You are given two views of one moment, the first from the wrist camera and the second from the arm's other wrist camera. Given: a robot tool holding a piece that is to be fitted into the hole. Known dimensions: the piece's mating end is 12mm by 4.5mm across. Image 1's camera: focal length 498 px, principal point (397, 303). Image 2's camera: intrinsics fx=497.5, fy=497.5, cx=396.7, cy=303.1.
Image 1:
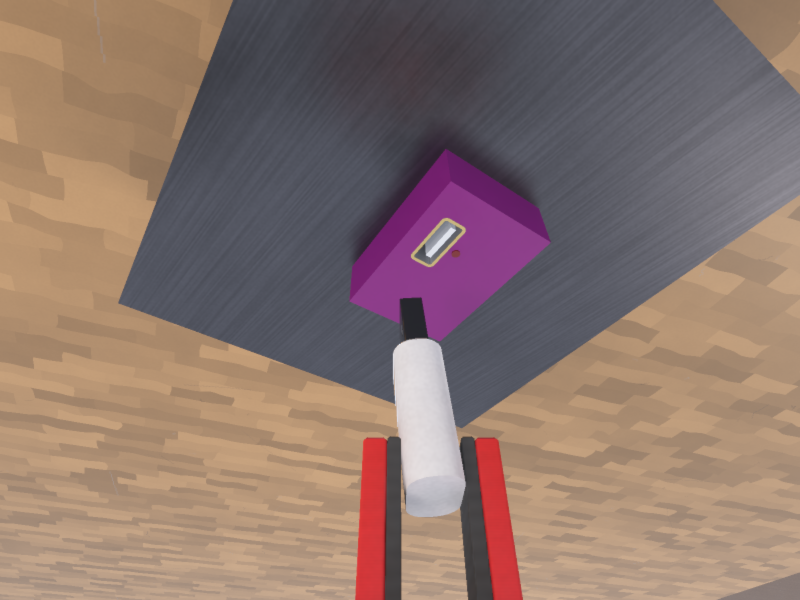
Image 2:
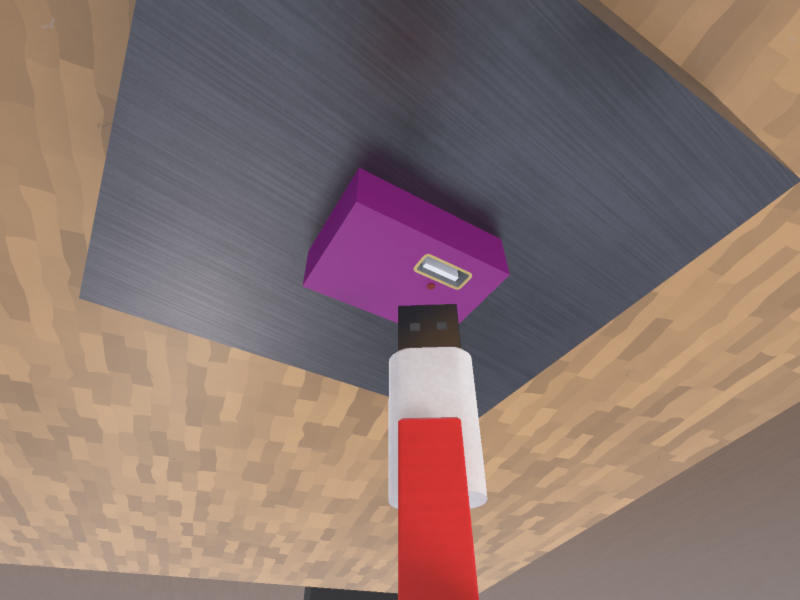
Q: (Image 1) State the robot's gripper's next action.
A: Swing the piece's tail end 4 degrees left, pivoting on its tip. Twist it 34 degrees clockwise, as seen from its tail end. Move the piece 7.1 mm right and 4.1 mm closer to the camera. Then slide it straight in.
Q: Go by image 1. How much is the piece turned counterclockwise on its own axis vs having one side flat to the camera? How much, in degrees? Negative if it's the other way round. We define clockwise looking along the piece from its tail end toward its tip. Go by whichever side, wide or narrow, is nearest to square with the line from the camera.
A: -6
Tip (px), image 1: (410, 317)
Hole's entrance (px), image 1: (437, 243)
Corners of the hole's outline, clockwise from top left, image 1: (445, 219), (463, 229), (430, 265), (413, 256)
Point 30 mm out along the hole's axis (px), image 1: (447, 344)
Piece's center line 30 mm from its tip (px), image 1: (428, 448)
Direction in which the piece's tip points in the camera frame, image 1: [-0.08, -0.72, 0.69]
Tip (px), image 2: (427, 310)
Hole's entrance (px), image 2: (443, 272)
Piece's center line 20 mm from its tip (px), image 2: (432, 397)
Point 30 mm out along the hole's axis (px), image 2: (454, 374)
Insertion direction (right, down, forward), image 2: [-0.01, -0.73, 0.69]
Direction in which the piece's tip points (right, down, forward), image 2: [0.00, -0.78, 0.63]
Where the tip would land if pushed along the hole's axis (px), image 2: (423, 252)
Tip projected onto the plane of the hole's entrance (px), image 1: (408, 259)
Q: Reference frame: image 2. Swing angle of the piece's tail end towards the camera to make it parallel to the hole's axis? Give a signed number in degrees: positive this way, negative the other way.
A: 4
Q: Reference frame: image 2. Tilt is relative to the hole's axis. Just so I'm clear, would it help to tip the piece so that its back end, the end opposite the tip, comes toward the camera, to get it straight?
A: Yes
